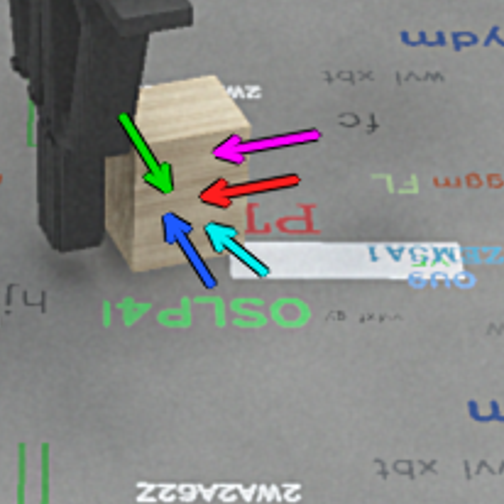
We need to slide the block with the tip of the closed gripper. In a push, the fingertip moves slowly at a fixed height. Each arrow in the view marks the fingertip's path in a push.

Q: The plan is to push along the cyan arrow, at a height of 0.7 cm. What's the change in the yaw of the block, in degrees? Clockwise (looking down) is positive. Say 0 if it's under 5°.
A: -23
